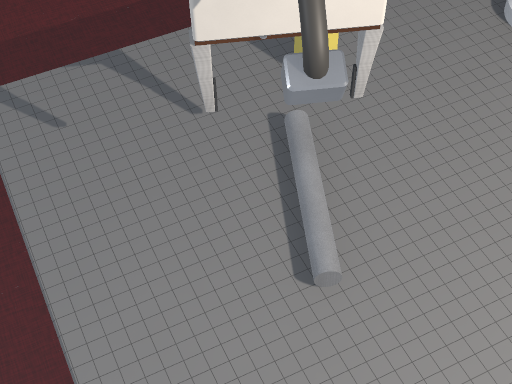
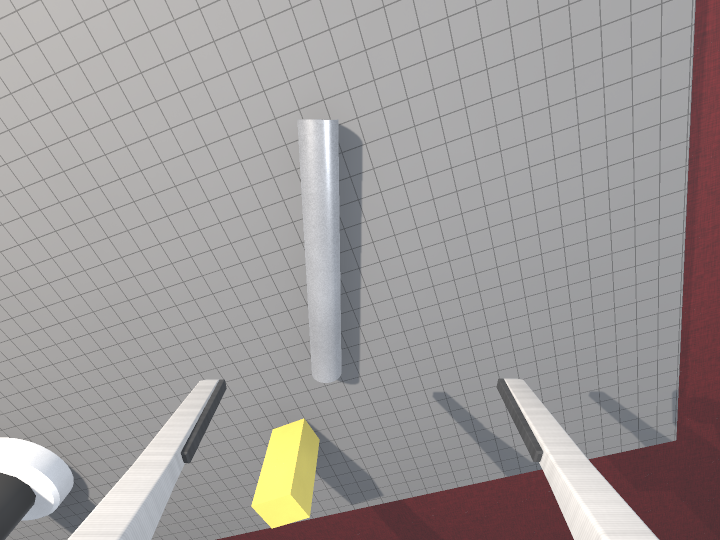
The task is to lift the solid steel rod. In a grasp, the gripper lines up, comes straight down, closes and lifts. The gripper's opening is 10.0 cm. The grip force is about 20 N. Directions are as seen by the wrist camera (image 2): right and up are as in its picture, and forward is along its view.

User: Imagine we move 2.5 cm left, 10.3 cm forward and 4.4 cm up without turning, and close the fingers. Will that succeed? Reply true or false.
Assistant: true

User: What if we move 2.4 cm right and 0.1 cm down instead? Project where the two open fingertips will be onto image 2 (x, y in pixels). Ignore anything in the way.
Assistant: (290, 386) and (561, 386)

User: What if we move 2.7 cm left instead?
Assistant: (153, 382) and (423, 381)

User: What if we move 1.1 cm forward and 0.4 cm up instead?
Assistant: (236, 363) and (486, 362)
